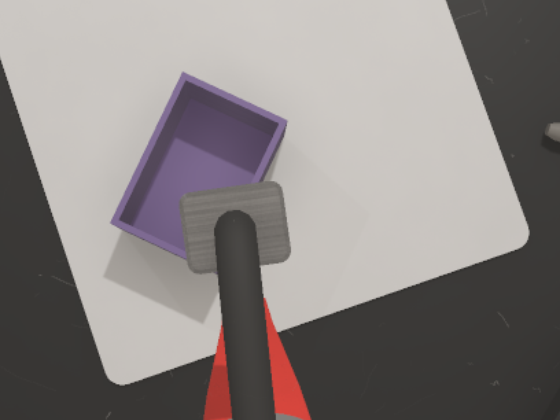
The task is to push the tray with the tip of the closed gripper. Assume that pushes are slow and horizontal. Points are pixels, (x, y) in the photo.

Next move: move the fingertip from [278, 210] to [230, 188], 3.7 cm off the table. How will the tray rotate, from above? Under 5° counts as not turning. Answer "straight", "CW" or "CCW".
straight
